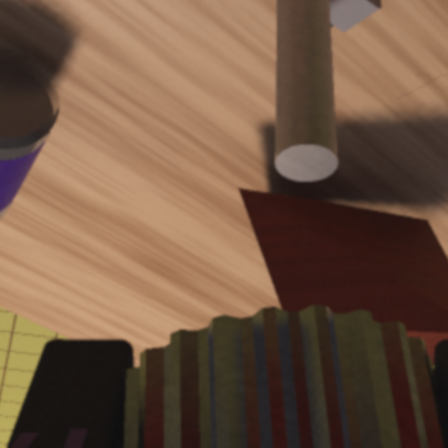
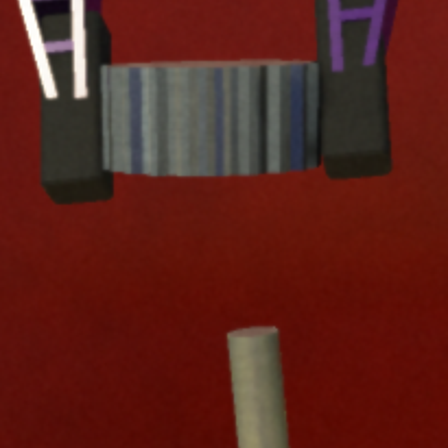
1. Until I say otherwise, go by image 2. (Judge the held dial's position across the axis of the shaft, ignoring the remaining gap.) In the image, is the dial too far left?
Yes
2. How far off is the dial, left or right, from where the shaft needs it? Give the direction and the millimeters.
4 mm left
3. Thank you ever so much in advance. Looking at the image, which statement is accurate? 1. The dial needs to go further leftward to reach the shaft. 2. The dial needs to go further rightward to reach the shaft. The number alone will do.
2
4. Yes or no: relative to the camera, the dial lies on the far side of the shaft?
No
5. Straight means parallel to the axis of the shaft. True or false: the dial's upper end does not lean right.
false
